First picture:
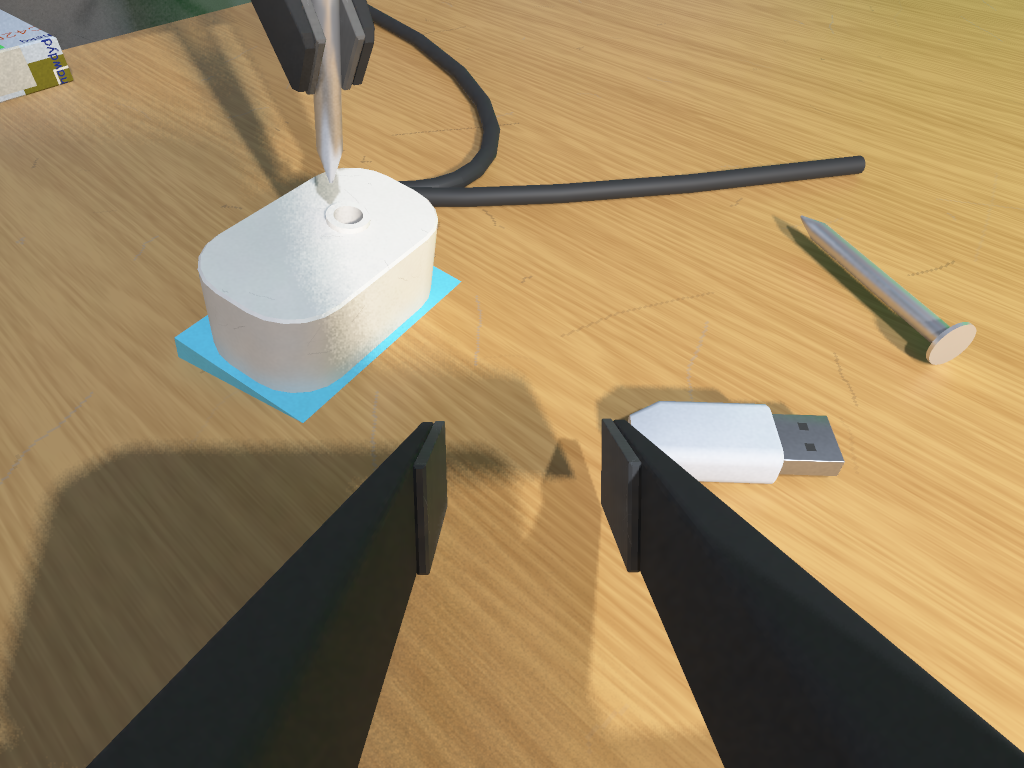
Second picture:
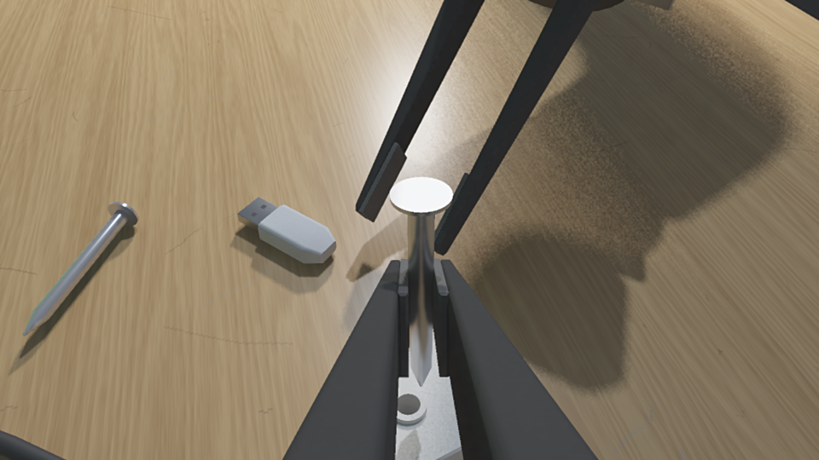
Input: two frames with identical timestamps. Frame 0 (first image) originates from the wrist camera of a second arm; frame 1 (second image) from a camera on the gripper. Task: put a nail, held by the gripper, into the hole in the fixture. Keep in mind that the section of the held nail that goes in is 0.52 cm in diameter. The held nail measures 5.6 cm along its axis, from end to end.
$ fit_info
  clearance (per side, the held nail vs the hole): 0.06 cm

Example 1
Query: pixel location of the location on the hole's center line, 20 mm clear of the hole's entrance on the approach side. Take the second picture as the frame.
[406, 352]

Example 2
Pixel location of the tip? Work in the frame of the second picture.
[421, 385]

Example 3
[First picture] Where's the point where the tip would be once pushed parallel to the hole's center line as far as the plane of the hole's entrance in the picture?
[332, 215]

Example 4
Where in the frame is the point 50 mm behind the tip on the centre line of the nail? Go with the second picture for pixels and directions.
[421, 220]

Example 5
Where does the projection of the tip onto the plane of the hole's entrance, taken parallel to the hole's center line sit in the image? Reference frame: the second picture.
[421, 406]

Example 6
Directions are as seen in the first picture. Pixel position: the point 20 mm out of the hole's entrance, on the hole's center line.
[347, 132]

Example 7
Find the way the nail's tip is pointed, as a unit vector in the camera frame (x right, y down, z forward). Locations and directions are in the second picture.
[0.01, 0.80, 0.60]

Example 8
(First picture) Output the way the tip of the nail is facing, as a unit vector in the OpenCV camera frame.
[-0.15, 0.63, 0.76]

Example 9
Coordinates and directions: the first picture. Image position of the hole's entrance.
[348, 214]

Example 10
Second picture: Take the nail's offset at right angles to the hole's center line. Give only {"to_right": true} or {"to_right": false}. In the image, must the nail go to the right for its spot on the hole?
{"to_right": false}

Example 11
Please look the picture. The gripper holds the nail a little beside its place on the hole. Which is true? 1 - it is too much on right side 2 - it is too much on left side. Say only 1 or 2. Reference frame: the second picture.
1

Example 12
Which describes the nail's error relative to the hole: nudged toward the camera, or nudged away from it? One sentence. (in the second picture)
It's nudged toward the camera.

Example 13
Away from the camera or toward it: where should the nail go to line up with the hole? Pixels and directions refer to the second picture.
Away from it

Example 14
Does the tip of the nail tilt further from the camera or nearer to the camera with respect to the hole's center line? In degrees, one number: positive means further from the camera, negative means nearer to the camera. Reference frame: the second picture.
0

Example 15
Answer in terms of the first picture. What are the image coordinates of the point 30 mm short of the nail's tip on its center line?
[325, 38]

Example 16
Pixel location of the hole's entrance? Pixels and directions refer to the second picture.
[408, 404]

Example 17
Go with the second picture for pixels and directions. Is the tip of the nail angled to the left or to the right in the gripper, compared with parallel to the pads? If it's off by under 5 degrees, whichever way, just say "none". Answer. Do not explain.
none

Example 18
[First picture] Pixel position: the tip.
[331, 182]

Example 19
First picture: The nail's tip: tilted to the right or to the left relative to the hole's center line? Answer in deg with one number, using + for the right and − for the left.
0
